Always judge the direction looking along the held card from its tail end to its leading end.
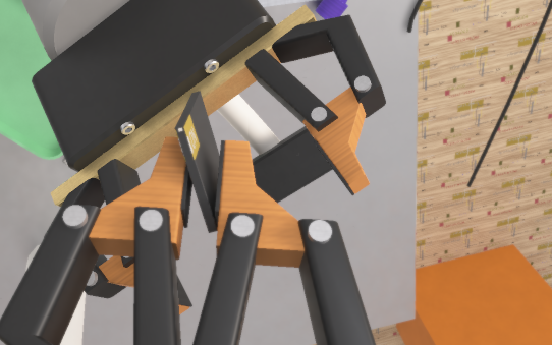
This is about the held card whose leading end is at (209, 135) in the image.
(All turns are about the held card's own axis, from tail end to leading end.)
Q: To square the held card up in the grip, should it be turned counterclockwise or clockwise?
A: clockwise
